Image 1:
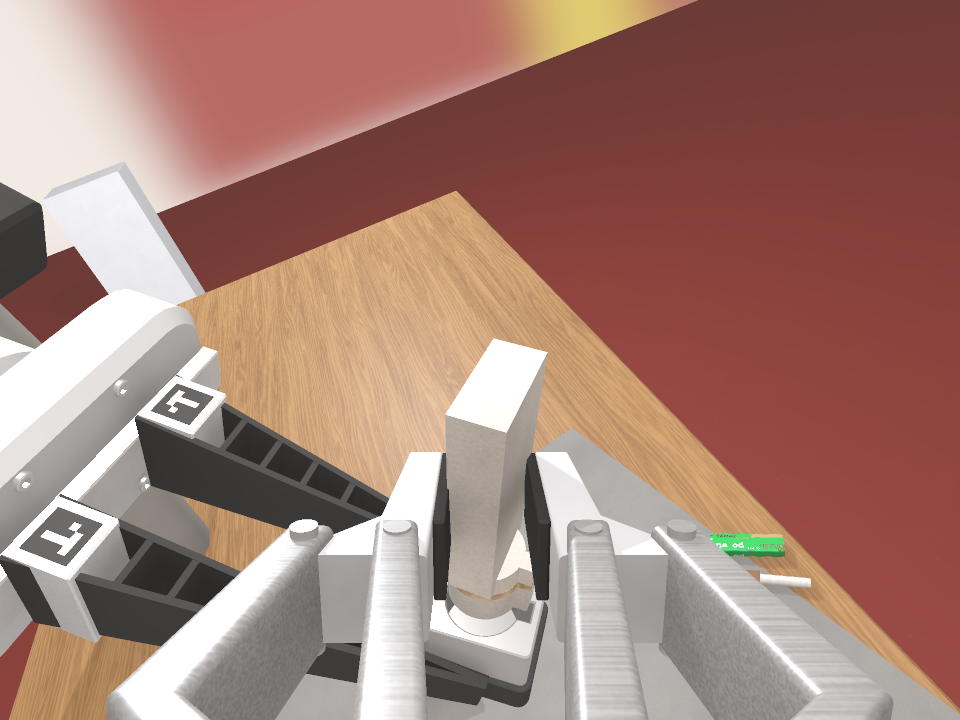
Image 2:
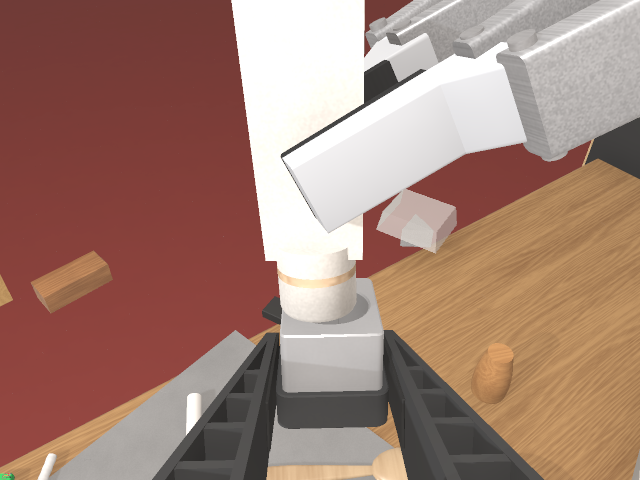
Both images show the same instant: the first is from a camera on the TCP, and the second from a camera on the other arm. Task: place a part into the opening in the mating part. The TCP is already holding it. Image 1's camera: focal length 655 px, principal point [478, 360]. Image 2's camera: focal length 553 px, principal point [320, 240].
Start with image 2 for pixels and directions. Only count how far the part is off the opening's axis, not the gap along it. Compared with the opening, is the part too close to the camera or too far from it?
Too close
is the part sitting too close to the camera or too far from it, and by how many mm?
too close to the camera, 0.8 mm
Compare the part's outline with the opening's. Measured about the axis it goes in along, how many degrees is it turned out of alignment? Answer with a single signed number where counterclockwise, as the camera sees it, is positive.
-5 degrees
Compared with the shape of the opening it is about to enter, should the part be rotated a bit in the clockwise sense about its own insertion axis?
No
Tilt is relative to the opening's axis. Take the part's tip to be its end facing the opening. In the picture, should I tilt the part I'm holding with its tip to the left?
Yes
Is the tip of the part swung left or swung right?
It's swung right.
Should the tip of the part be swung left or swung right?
It should be swung left.
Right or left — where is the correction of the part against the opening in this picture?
Right
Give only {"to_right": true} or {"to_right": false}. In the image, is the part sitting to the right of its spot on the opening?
{"to_right": false}
